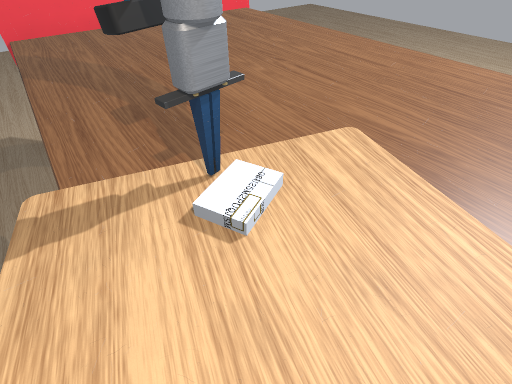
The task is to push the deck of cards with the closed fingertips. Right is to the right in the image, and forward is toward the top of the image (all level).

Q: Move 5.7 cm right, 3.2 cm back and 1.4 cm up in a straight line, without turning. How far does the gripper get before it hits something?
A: About 1.3 cm
